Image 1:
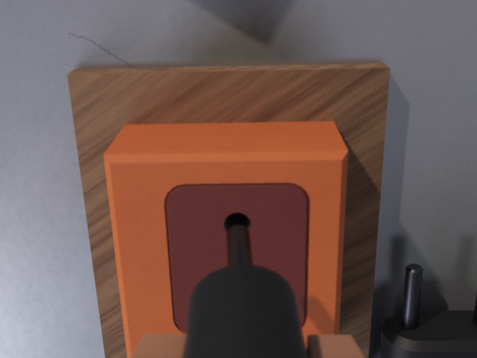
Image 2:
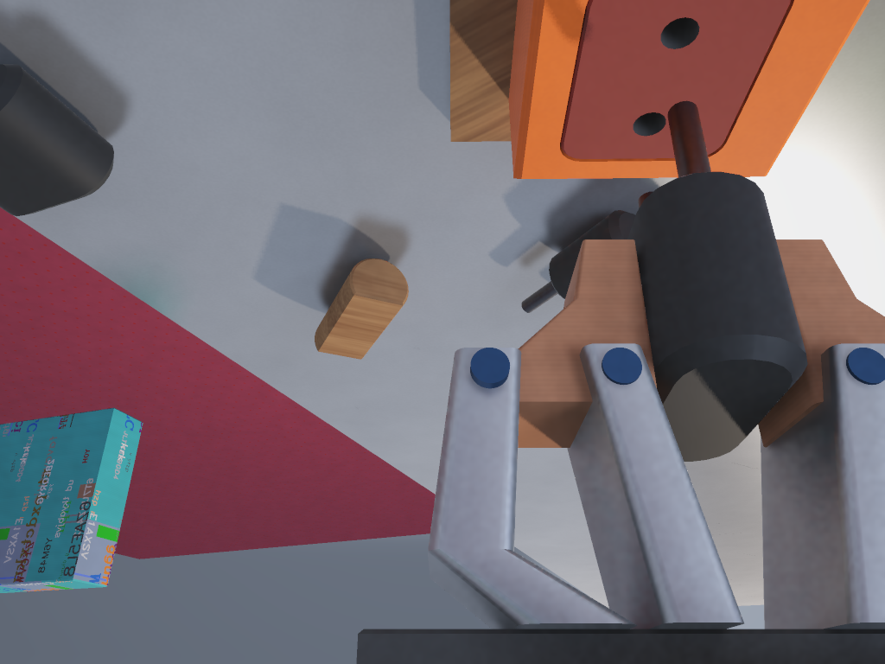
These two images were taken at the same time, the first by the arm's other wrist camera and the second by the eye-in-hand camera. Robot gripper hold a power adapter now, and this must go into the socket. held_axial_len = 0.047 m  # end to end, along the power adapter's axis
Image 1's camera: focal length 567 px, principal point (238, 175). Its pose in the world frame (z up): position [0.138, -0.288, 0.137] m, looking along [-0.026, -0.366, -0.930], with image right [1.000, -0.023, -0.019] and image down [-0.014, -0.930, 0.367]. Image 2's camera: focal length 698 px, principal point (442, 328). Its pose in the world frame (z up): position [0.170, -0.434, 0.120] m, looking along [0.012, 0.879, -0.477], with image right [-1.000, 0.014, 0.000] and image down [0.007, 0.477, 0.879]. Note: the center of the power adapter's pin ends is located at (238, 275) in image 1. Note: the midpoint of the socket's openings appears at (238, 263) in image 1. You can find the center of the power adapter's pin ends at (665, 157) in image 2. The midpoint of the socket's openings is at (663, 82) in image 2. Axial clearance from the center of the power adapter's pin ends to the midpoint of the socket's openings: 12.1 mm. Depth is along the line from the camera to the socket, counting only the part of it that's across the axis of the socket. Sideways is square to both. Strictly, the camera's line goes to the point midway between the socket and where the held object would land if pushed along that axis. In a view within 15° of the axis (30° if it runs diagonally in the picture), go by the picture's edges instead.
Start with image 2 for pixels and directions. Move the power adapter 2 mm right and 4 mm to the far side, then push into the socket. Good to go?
Not yet. That move goes the wrong way. Swing the power adapter's tail end 5 degrees to the far side, pivoting on its tip. Shift the power adapter 2 mm right and 4 mm to the near side. Then slide it straight in.

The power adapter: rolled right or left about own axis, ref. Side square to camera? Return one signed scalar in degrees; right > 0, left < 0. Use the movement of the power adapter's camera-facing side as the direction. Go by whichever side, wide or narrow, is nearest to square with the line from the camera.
22
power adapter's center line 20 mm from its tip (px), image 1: (242, 347)
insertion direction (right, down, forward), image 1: [0.02, -0.37, 0.93]
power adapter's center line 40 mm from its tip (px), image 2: (700, 371)
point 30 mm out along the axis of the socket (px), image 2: (694, 229)
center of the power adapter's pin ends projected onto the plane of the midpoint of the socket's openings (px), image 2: (654, 103)
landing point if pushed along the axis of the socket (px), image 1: (239, 245)

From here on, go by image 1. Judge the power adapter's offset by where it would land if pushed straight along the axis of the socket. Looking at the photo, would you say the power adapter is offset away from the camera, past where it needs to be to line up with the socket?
No

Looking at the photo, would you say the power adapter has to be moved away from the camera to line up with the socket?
Yes
